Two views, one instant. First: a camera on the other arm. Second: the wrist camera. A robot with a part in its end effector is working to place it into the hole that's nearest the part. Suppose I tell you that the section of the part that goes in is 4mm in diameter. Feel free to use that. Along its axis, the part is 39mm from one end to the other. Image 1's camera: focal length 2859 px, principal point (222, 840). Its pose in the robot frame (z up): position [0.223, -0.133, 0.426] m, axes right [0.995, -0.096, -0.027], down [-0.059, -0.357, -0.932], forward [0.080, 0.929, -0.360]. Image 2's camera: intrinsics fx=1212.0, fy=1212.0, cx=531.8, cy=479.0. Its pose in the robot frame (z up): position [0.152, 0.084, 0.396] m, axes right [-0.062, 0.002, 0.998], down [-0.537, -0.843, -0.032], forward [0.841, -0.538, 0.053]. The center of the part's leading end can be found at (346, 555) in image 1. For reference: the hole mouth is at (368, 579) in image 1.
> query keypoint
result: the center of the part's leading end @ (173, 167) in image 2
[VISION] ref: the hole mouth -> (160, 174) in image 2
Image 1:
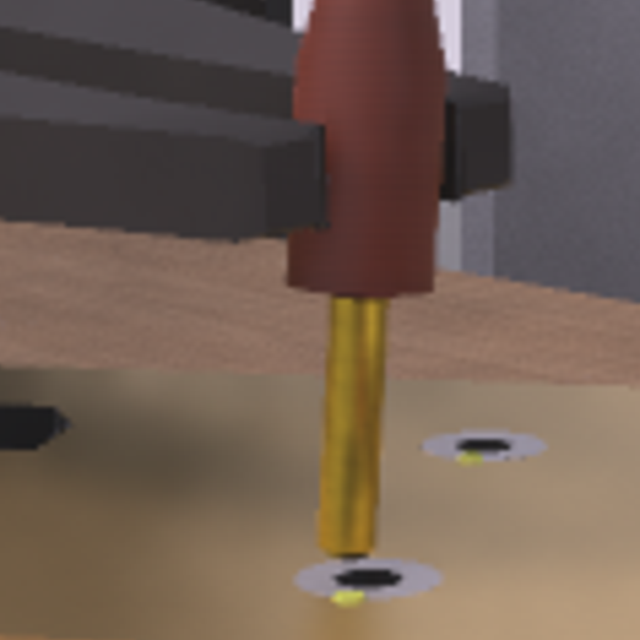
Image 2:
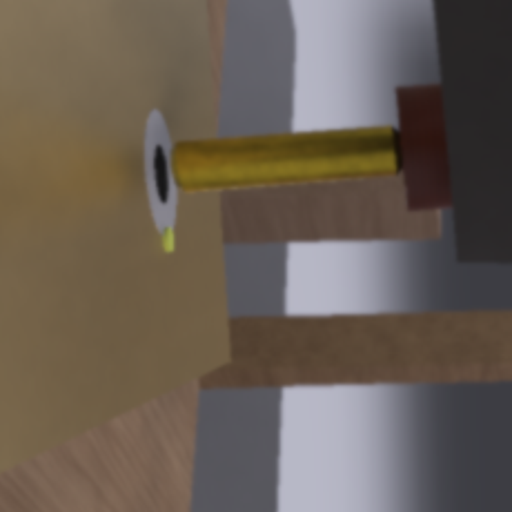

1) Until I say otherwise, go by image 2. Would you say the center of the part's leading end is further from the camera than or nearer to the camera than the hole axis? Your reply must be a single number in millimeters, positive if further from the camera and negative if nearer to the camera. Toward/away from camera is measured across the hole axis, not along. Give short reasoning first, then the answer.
Image 2: tip at (173, 167), hole at (160, 174)
Image 1: tip at (346, 555), hole at (368, 579)
Let g be the gap along the axis, d the offset away from image 2's camera, and s the offset downward in image 2
s ≈ -0.5 mm
In image 2 it looks 1.0 mm out along the axis: 0.97 g + 0.23 d = 1.0
In image 1 it looks -1.5 mm across the axis (right is positive): 0.98 d - 0.17 s = -1.5
Solving: g = 1.4 mm, d = -1.6 mm
Answer: -1.6
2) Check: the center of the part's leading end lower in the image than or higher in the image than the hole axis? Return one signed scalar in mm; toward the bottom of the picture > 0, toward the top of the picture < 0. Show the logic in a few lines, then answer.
Tip at (173, 167), hole at (160, 174)
Gap along the axis ≈ 1.4 mm
Pushed straight in, it lands at (155, 167)
Its miss has a component of 6.7 px toward the top of the picture
Scale that way ≈ 12.99 px/mm
Offset = 6.7 / 12.99 = 0.5 mm
Answer: -0.5
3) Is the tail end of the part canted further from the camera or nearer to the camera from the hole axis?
Further
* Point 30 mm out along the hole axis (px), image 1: (364, 123)
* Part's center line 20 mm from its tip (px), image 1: (361, 255)
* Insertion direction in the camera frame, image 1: [0.03, 0.93, 0.36]
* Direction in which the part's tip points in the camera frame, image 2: [-0.99, 0.10, -0.09]
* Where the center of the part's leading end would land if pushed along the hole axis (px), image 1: (346, 576)
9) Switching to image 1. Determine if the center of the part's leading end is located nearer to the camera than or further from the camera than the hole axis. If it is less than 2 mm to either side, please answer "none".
none
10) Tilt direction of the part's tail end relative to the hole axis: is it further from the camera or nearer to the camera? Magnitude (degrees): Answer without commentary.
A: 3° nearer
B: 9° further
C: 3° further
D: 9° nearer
C
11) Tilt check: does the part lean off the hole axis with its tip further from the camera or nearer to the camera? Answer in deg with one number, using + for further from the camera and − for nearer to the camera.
-3
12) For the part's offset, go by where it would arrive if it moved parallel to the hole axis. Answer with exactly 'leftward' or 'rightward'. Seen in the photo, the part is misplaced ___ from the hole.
leftward
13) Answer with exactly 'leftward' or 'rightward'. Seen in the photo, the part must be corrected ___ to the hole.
rightward
